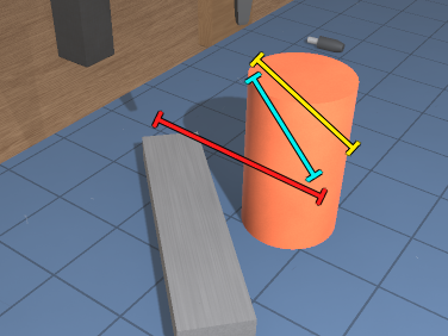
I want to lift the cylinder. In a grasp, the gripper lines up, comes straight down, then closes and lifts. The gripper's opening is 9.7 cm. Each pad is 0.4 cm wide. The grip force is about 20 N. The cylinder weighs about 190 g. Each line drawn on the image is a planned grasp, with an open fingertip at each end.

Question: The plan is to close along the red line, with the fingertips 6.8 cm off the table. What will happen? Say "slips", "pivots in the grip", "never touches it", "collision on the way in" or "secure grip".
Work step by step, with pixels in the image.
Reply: Open fingertips: (157, 119) and (321, 196)
Way in: clear.
Between the pads: nothing. They close 2.1 cm to the side of it.
Answer: never touches it
